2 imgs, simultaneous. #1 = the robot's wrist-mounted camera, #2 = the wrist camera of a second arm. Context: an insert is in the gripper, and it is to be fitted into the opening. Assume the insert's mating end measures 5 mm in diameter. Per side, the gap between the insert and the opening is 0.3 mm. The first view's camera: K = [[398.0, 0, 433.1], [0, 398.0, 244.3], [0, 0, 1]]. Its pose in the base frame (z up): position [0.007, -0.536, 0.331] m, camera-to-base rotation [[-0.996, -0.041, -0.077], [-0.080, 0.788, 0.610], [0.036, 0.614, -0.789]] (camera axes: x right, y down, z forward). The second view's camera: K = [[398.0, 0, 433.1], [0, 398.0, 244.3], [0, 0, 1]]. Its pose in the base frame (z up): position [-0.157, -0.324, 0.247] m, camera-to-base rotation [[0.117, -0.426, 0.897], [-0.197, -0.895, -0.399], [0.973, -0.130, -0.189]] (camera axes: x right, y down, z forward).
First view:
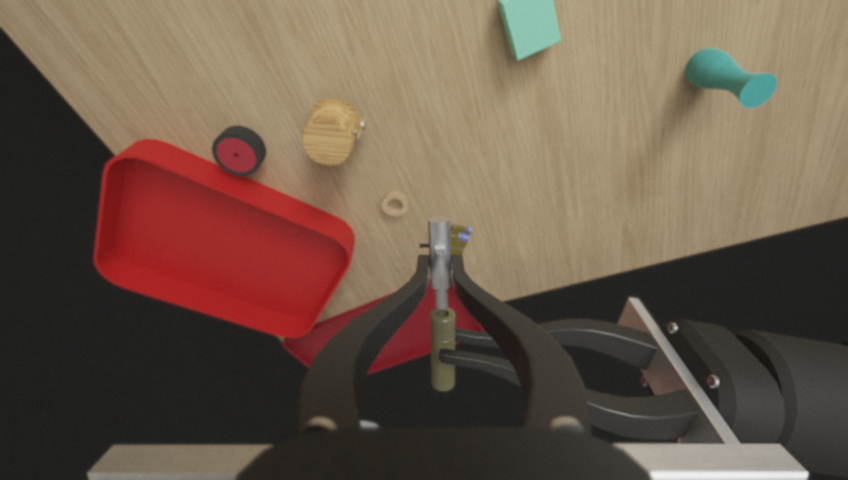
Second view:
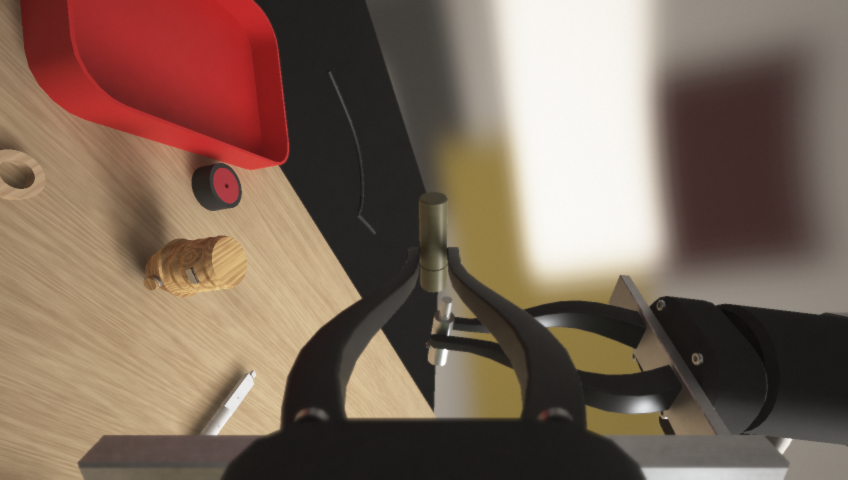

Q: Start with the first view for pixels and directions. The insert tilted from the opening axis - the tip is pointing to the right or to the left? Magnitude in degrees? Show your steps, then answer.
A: Tip at [441, 306]
30 mm back along its center line: [439, 237]
If it were straight, that would be at [441, 240]
The difference has a component of 1.8 px to the left
At about 2.6 px/mm, that's 1.8 / 2.6 = 0.7 mm
Its back end leans asin(0.7 / 30) = 1° that way, so its tip points to the right
=> Right, 1 degree
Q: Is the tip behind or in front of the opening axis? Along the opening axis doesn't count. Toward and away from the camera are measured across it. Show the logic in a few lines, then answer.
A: The first view: tip at [441, 306], opening at [442, 313]
The second view: tip at [447, 299], opening at [433, 284]
Let g be the gap along the axis, d the offset away from the first view's camera, and s the offset to the right in the first view
s ≈ -0.3 mm
In the first view it looks 3.1 mm out along the axis: 0.81 g + 0.59 d = 3.1
In the second view it looks 6.0 mm across the axis (right is positive): -1.0 d - 0.05 s = 6.0
Solving: g = 8.2 mm, d = -6.0 mm
=> In front
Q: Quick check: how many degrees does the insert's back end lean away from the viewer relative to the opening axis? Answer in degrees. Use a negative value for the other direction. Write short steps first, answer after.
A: If it were straight, the insert would be seen about 55° from end-on
It's seen about 62° from end-on
Its back end leans 62 - 55 = 7° away from the viewer, so its tip points toward the viewer
=> 7
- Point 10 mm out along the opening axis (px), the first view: [442, 294]
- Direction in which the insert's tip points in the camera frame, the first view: [0.04, 0.94, 0.33]
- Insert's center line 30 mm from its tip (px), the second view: [439, 348]
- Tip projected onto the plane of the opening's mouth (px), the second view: [447, 284]
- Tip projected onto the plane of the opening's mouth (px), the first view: [441, 321]
